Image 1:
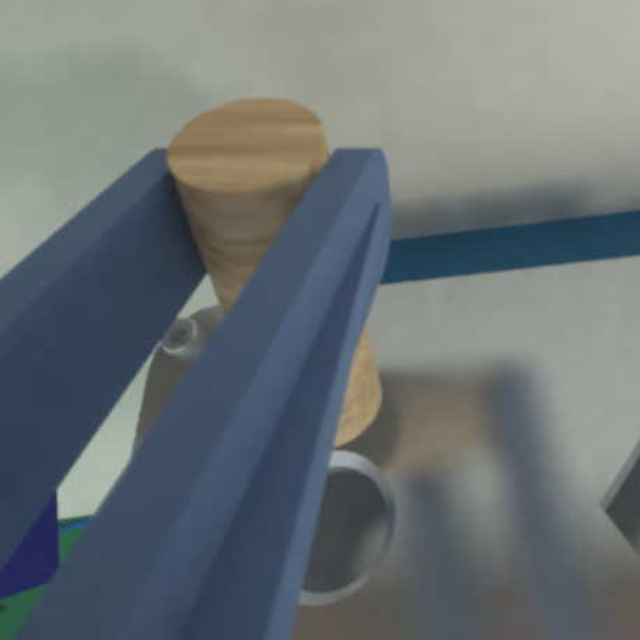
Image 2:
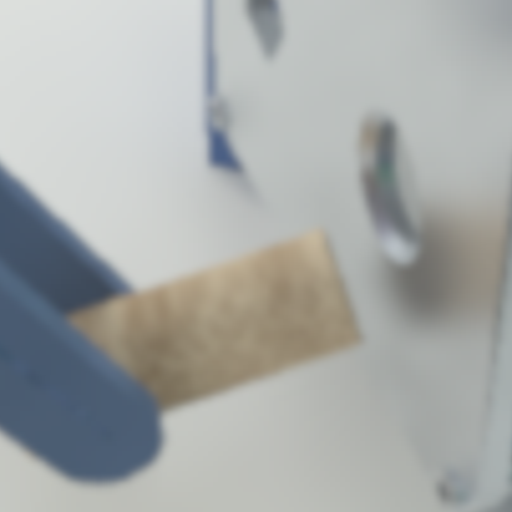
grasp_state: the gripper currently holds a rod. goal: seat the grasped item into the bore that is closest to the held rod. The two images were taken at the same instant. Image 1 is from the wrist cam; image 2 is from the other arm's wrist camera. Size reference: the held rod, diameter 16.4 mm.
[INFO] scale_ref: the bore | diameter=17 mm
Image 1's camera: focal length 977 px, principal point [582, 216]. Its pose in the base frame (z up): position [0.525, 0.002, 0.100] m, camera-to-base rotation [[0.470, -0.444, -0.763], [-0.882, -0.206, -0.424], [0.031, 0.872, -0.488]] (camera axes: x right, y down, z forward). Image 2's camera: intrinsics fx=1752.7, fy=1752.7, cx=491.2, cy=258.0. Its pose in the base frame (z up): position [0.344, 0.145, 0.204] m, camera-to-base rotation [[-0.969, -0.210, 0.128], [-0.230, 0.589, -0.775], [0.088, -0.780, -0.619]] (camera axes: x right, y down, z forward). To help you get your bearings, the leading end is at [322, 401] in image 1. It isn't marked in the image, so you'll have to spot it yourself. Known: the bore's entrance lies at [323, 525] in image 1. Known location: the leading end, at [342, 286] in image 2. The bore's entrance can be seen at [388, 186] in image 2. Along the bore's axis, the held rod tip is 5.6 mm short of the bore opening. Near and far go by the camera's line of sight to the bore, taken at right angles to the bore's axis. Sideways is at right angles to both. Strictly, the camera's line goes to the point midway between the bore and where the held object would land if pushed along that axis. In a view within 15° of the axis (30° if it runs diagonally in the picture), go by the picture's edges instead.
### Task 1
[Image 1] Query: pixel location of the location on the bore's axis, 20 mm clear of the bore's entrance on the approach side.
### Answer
[253, 491]
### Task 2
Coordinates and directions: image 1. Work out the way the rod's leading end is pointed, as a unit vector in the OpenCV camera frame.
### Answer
[0.00, 0.74, 0.67]
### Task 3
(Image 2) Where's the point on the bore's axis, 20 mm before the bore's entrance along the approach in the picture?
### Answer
[240, 216]
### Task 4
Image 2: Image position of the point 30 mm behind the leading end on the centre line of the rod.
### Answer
[127, 360]
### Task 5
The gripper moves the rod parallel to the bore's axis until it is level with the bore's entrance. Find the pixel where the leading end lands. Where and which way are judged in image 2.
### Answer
[381, 277]
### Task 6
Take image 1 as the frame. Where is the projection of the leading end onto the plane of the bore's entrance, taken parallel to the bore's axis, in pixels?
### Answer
[338, 413]
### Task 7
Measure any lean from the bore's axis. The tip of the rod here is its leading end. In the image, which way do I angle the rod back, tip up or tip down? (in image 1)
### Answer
Tip up
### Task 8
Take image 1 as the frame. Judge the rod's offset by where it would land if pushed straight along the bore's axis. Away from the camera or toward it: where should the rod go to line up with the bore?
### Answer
Toward it
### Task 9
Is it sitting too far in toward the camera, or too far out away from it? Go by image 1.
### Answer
Too far out away from it
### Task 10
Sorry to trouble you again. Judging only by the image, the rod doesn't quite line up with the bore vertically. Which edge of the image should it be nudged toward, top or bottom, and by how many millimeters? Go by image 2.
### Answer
Top, 11 mm
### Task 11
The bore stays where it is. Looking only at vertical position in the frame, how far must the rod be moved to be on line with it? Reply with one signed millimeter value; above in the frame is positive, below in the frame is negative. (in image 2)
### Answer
+11 mm
